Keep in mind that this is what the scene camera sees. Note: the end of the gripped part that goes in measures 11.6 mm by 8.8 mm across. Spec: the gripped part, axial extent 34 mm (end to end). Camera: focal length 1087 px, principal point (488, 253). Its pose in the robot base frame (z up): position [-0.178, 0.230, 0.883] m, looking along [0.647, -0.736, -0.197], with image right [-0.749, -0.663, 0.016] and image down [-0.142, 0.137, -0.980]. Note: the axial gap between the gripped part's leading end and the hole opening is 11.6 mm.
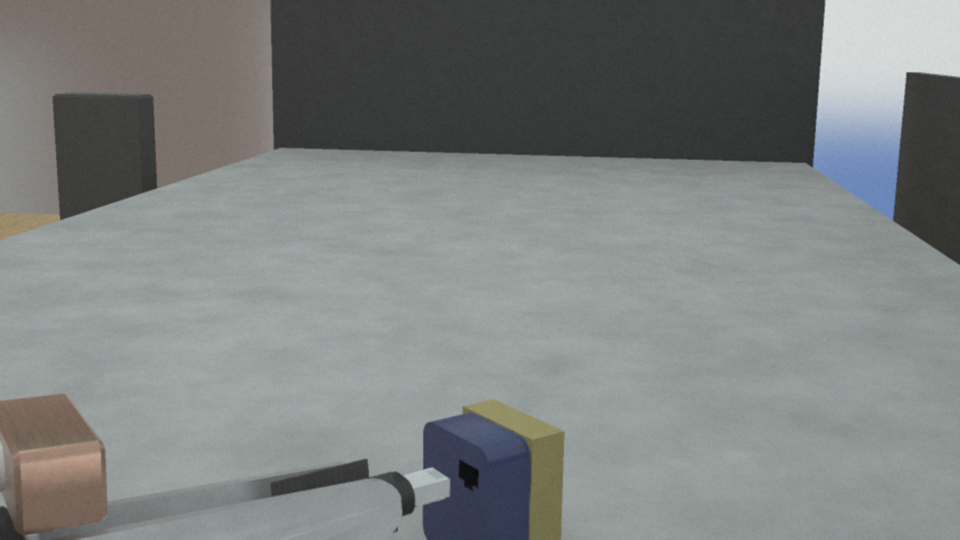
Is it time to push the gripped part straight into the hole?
Not yet. Swing the gripped part's rear end 4.6 degrees toward the camera, pivoting on its leading end. Then push it straight in.

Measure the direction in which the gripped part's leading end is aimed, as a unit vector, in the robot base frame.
[-0.27, -0.96, 0.04]

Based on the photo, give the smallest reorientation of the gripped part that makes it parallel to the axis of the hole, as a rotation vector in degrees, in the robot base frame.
[2, 0, 4]

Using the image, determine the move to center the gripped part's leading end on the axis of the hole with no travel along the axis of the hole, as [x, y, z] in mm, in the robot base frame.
[-0.2, 0.0, 0.2]
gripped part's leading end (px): (441, 481)
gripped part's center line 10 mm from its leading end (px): (416, 488)
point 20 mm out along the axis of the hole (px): (421, 486)
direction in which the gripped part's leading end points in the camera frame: [0.84, -0.13, 0.52]
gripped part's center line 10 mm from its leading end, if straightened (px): (417, 488)
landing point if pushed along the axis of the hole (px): (468, 474)
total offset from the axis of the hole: 0 mm
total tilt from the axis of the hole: 4.6 degrees
